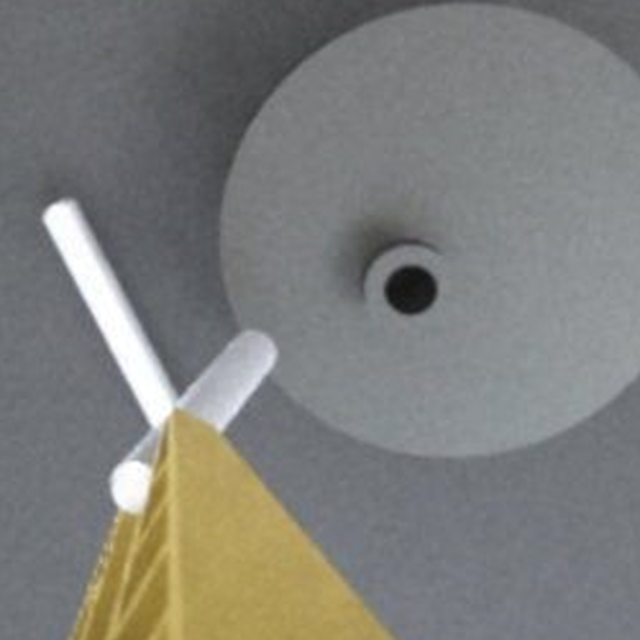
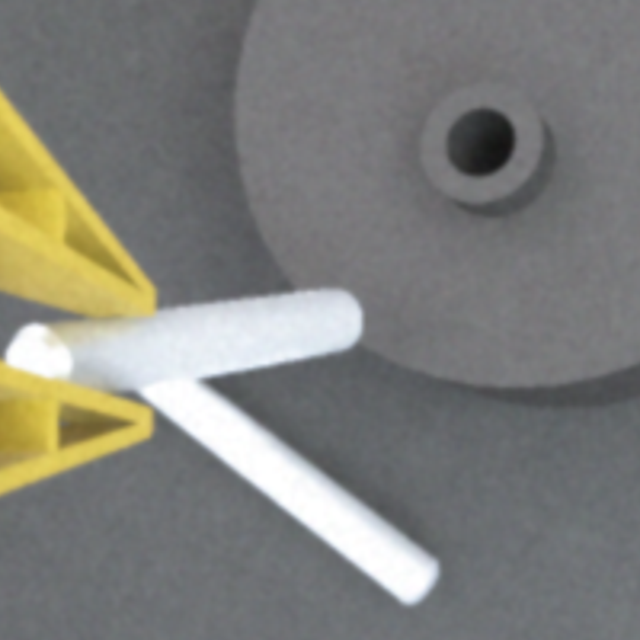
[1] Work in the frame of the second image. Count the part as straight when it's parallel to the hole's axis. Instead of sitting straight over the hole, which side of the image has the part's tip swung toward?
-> Right
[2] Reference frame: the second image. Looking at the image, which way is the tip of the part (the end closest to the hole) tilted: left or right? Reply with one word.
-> right
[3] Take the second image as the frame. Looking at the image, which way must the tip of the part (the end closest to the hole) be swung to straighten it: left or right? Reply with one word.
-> left
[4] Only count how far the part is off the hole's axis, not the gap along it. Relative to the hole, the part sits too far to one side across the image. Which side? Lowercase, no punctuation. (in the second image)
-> left
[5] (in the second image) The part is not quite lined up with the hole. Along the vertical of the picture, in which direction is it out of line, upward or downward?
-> Downward
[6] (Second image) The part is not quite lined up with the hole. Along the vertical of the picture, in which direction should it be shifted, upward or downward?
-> Upward
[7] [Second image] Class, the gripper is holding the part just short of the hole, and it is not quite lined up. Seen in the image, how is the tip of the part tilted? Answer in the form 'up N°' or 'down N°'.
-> up 12°
